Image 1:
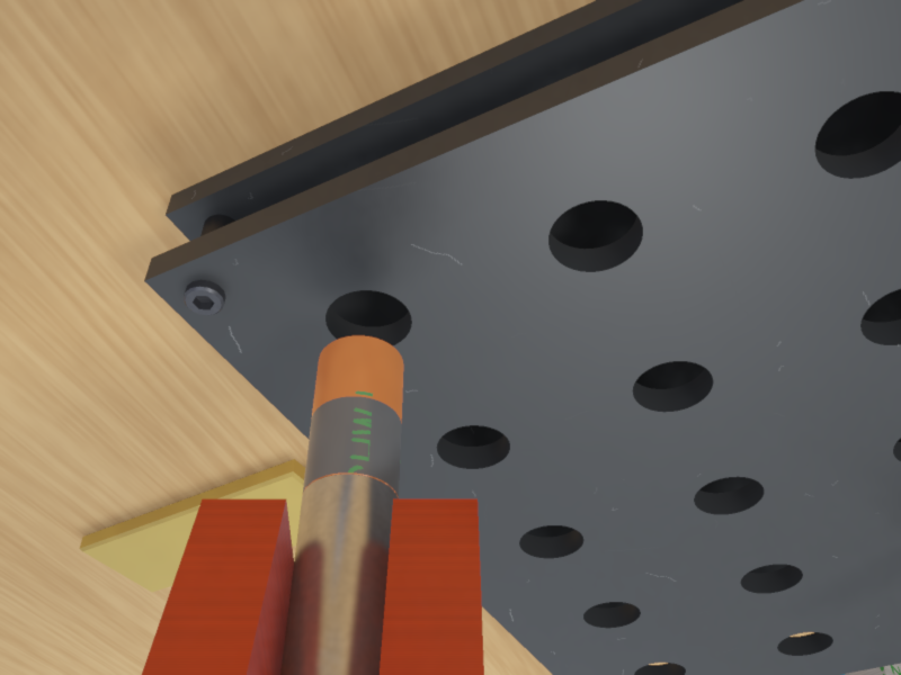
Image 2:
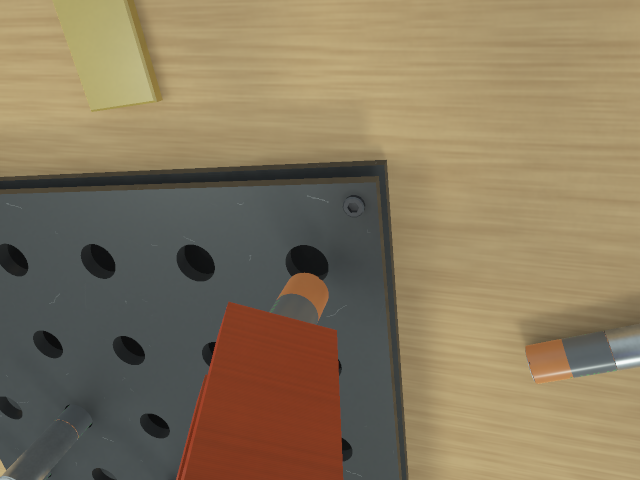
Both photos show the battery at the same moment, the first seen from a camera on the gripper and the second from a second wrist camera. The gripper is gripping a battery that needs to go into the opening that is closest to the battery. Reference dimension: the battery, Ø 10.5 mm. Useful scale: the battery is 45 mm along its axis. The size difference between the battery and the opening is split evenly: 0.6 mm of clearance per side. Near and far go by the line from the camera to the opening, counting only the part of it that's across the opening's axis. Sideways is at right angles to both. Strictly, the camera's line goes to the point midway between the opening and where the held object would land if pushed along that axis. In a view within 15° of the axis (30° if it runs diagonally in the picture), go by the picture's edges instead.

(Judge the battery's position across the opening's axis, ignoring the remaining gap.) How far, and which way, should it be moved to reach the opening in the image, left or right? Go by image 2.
3 mm left
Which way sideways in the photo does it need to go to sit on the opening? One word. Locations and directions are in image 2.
left
